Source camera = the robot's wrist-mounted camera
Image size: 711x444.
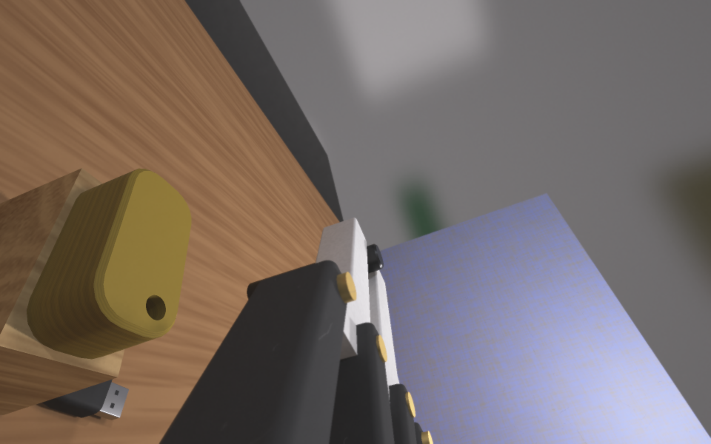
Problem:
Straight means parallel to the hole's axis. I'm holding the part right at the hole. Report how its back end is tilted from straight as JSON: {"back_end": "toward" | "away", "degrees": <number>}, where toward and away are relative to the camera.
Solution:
{"back_end": "toward", "degrees": 3}
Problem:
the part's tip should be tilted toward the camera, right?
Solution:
yes
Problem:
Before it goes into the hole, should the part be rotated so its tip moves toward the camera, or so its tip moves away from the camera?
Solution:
It should be rotated so its tip moves toward the camera.
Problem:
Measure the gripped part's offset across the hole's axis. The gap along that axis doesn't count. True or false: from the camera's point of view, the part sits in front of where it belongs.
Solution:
False
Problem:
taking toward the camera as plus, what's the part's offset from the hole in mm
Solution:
-4.5 mm
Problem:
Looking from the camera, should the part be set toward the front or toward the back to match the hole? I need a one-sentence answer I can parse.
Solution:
It should be set toward the front.
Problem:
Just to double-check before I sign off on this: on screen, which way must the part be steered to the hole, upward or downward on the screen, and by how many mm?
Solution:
Upward, 6.2 mm
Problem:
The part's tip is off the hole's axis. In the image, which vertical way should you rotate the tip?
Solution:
Down
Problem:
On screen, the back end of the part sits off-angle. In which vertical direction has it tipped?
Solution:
Down
